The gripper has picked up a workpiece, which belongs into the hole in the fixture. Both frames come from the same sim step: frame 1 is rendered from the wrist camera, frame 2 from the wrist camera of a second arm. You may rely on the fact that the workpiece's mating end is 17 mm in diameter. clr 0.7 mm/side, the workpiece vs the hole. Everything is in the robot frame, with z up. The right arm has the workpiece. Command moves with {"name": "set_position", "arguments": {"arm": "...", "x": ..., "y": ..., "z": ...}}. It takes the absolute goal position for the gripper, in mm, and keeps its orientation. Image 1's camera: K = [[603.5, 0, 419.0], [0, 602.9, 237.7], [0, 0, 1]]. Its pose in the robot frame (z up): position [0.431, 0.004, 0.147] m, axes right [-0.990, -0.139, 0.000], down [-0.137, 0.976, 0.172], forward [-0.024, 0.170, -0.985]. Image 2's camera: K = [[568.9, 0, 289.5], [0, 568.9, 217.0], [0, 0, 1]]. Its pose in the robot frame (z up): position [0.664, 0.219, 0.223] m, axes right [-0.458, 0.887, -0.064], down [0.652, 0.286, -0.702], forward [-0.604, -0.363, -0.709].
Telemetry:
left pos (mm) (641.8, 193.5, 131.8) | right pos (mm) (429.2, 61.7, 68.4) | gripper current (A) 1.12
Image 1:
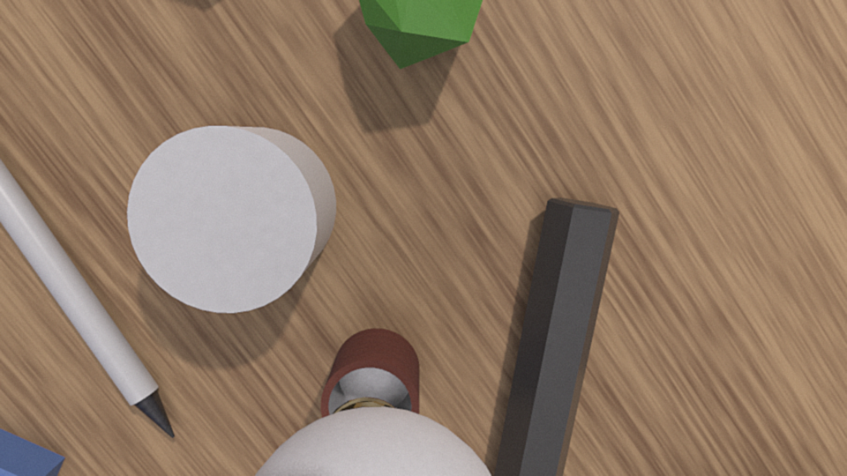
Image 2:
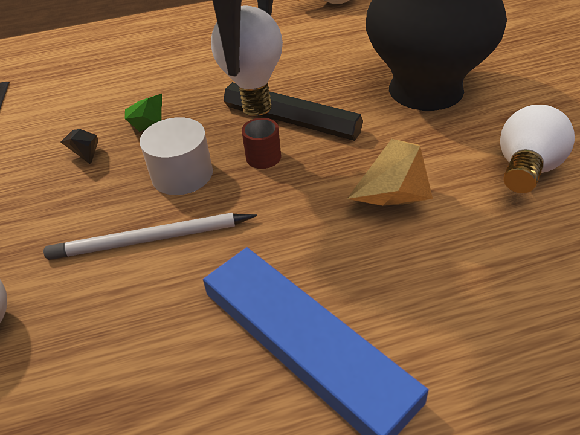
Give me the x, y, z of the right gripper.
(429.2, 61.7, 68.4)

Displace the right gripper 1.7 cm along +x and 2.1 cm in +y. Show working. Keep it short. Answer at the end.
Now at (429.2, 61.7, 68.4)
Move by (17.0, 21.0, 0.0)
x: 429.2 + 17.0 = 446.2
y: 61.7 + 21.0 = 82.7
z: 68.4 + 0.0 = 68.4
So: {"name": "set_position", "arguments": {"arm": "right", "x": 446.2, "y": 82.7, "z": 68.4}}
